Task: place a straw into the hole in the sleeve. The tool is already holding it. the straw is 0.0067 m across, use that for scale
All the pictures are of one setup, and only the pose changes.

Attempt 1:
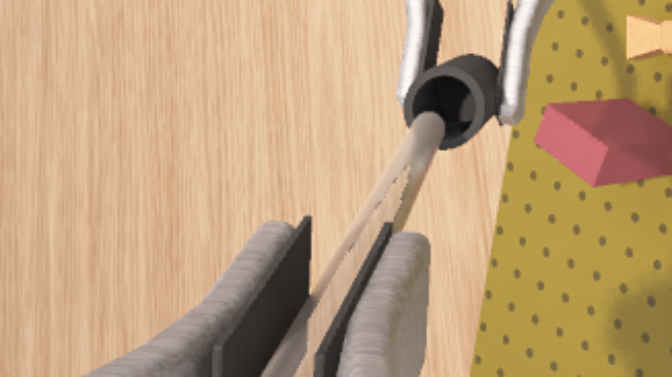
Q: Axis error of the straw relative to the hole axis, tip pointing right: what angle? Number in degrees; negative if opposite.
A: -4.5
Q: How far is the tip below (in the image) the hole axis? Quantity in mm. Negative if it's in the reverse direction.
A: 3.9

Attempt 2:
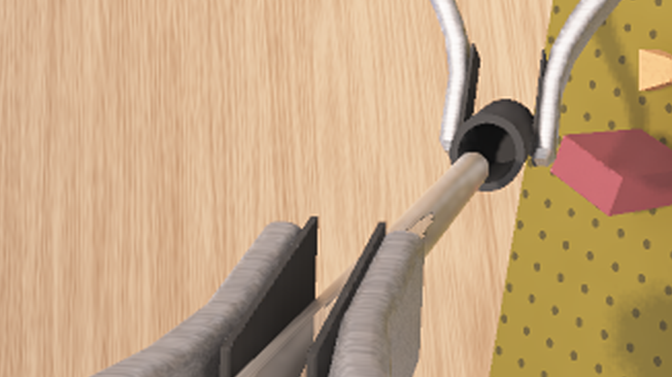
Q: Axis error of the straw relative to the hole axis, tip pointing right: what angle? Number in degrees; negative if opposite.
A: 0.0
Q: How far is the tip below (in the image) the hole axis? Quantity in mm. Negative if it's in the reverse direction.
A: 0.0

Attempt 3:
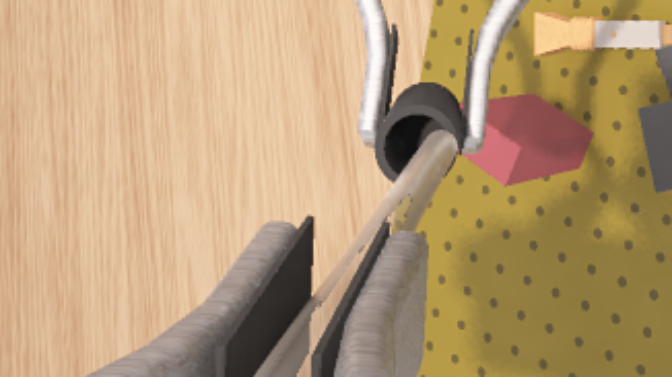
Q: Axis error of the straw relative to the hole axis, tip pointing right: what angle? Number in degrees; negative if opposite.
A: 4.2
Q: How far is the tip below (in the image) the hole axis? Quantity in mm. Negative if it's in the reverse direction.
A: 0.0
